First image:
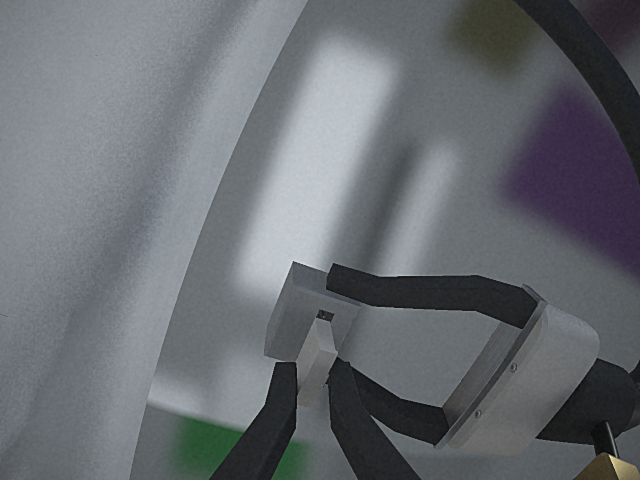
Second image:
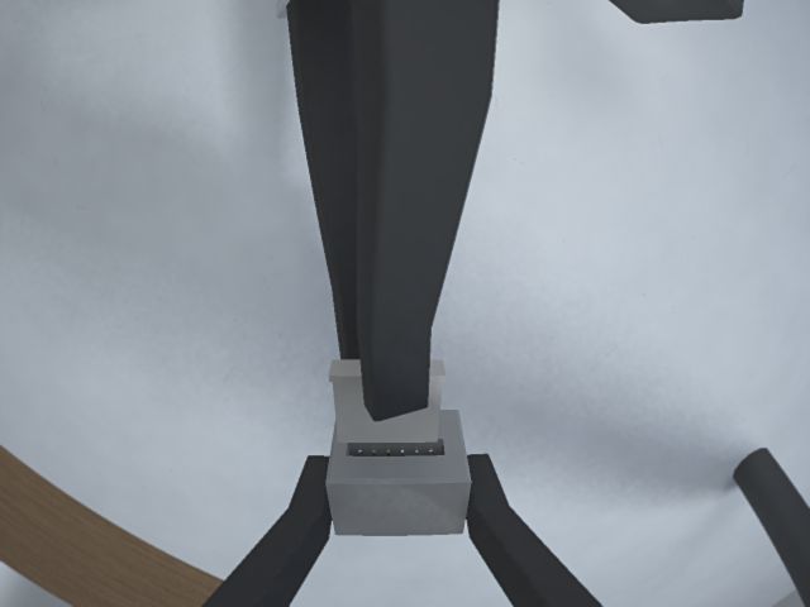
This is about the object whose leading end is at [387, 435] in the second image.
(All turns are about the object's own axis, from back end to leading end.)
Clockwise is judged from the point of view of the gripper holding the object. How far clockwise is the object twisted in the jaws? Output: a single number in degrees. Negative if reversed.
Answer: +21.1
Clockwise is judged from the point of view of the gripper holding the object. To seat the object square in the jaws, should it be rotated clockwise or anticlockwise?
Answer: Anticlockwise
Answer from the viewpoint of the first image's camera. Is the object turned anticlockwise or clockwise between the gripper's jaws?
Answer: Clockwise
